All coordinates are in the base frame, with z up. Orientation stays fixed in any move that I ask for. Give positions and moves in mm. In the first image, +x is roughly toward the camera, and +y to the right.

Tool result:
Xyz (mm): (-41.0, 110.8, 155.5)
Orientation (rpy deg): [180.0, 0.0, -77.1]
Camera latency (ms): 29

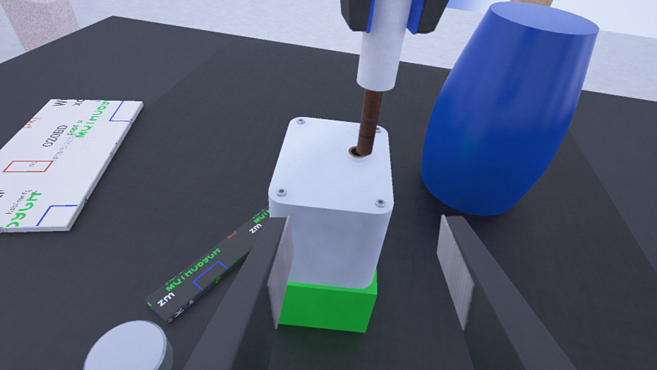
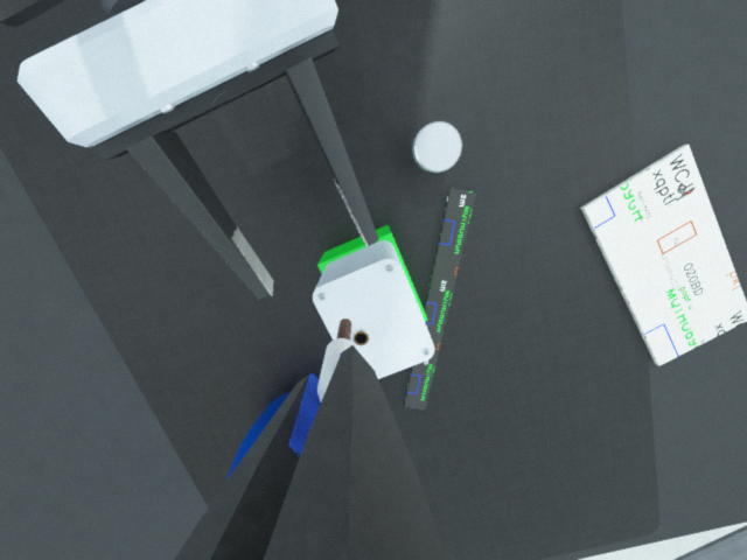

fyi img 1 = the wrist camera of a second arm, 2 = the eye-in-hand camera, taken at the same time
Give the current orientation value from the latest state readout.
[180.0, 0.0, -77.1]
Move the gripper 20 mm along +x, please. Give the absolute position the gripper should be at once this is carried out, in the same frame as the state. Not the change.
(-21.0, 110.8, 155.5)
